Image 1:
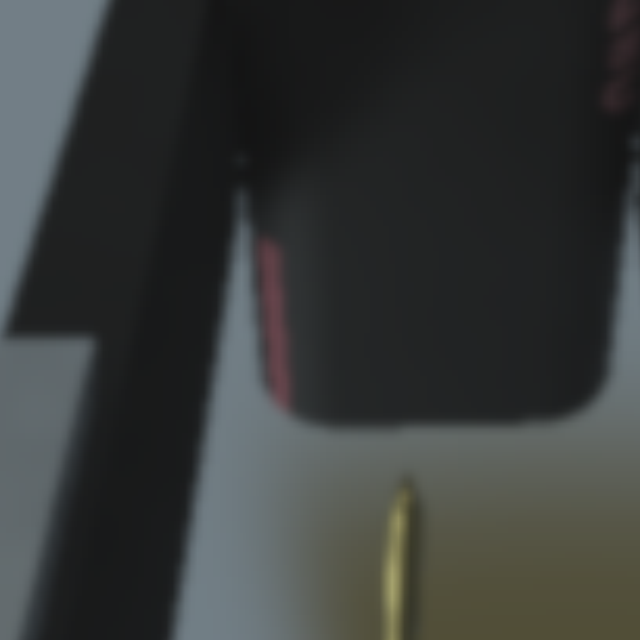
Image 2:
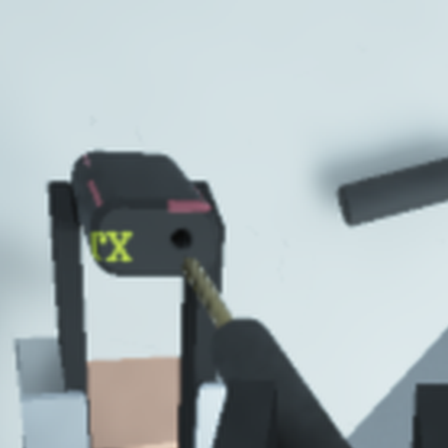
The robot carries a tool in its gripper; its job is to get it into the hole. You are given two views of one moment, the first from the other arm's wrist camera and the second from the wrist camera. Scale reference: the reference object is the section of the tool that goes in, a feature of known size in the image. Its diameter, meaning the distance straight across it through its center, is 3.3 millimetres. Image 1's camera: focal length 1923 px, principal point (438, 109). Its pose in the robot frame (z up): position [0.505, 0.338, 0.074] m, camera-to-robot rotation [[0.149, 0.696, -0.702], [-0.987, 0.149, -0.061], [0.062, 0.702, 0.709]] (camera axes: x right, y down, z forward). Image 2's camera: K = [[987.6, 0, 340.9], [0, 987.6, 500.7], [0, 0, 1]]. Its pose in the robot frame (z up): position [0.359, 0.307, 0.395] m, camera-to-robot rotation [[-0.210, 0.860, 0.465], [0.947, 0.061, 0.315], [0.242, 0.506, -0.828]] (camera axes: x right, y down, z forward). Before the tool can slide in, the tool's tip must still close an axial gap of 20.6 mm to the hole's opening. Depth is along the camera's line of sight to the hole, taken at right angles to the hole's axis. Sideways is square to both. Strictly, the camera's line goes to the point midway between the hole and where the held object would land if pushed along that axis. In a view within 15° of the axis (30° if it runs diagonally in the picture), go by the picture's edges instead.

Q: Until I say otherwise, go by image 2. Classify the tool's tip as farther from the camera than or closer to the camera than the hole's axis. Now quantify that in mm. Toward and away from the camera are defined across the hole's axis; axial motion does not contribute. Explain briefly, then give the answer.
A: Image 2: tip at (185, 258), hole at (181, 239)
Image 1: tip at (407, 476), hole at (368, 349)
Let g be the gap along the axis, d the offset away from image 2's camera, and s the offset to the right in image 2
s ≈ -1.2 mm
In image 2 it looks 3.3 mm out along the axis: 0.33 g + 0.94 d + 0.01 s = 3.3
In image 1 it looks 10.8 mm out along the axis: 0.62 g + 0.66 d - 0.42 s = 10.8
Solving: g = 20.5 mm, d = -3.7 mm
Answer: Closer, 3.7 mm
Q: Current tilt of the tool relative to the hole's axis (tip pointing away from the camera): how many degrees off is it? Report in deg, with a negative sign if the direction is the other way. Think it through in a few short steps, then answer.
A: If it were straight, the tool would be seen about 20° from end-on
It's seen about 22° from end-on
Its rear end leans 22 - 20 = 2° farther from the camera, so its tip points closer to the camera
Answer: -2
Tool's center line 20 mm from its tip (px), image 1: (402, 606)
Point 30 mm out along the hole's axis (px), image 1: (374, 563)
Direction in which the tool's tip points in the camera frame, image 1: [0.03, -0.73, -0.69]
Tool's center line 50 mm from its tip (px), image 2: (255, 370)
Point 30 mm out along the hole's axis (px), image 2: (210, 287)
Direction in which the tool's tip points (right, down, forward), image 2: [-0.33, -0.53, 0.78]
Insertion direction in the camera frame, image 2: [-0.31, -0.51, 0.80]
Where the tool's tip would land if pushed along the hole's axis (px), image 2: (167, 226)
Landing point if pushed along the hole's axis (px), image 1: (406, 323)
